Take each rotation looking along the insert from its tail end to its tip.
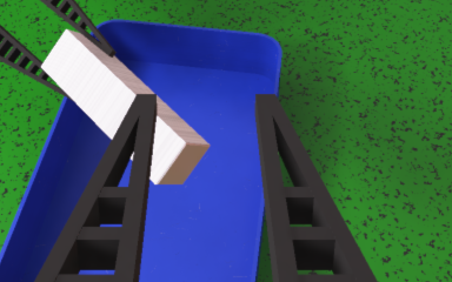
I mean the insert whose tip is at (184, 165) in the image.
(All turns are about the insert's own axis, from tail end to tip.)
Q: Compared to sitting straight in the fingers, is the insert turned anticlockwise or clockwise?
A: Clockwise
